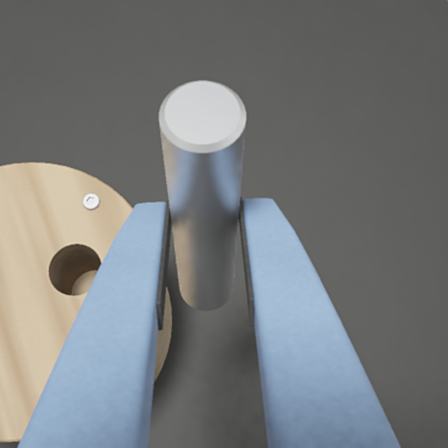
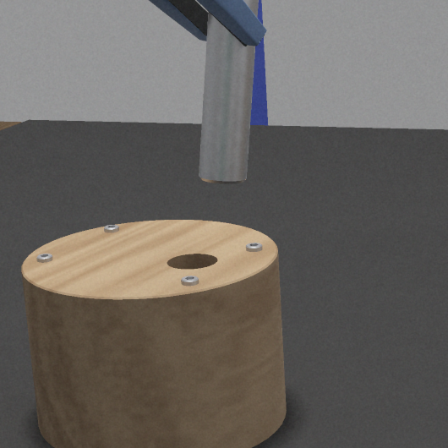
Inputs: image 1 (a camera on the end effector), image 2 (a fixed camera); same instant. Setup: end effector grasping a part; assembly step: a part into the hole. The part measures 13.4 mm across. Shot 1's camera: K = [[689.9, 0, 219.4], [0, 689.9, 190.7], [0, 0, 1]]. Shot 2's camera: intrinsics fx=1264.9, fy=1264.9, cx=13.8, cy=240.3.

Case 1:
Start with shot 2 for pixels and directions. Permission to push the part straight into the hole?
No. Tilt the part's tail end 7 deg left and 4 deg closer to the camera, pivoting on its leading end. Move the part 11 mm left and 41 mm farther from the camera. Then push it straight in.
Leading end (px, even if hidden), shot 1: (206, 286)
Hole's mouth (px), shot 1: (75, 269)
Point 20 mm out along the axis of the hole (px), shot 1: (61, 252)
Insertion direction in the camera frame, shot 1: [0.00, 0.34, 0.94]
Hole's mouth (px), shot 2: (192, 261)
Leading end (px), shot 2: (222, 180)
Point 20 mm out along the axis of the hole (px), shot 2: (188, 201)
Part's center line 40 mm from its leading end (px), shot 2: (231, 36)
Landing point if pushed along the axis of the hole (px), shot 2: (230, 302)
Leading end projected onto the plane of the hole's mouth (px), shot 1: (208, 312)
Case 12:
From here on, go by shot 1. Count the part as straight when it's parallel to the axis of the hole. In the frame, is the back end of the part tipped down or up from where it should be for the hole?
up
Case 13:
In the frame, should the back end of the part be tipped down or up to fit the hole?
down
